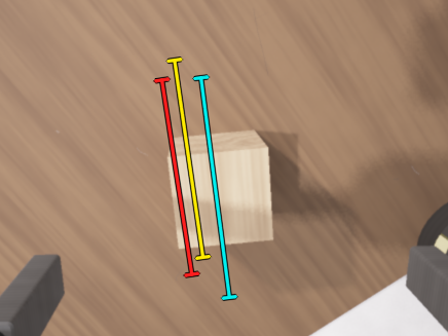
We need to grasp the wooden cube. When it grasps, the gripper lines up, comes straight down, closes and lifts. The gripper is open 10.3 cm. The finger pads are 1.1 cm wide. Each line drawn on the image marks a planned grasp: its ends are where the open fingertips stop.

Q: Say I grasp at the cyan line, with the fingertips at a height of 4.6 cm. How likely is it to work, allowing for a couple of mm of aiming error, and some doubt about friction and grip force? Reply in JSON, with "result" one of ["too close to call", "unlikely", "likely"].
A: {"result": "unlikely"}
